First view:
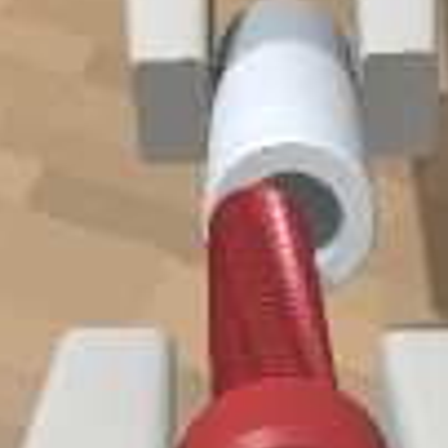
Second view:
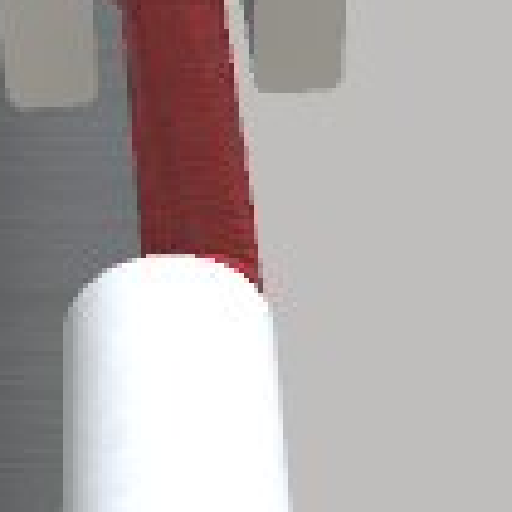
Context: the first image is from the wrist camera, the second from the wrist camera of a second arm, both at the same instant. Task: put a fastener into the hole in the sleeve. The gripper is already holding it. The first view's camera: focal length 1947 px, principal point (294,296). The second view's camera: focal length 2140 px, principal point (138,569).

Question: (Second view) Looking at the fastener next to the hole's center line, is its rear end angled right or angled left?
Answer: Left

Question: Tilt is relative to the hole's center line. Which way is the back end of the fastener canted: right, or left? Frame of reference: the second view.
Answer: It's canted left.

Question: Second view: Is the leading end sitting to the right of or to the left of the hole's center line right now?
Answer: Right

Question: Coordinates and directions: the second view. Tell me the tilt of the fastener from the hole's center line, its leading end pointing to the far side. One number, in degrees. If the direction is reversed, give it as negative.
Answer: 0

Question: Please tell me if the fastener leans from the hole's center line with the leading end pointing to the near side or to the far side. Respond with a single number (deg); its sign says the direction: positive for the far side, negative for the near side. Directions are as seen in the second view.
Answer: 0
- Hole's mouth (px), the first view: (290,221)
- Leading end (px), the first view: (258,230)
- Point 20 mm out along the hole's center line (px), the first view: (294,317)
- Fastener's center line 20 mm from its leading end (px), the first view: (268,330)
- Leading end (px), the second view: (205,305)
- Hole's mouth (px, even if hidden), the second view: (168,331)
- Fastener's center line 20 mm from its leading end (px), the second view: (184,118)
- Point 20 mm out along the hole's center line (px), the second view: (160,138)
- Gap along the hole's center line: 2.3 mm
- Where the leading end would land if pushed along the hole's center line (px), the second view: (207,329)
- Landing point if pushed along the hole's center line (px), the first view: (258,220)
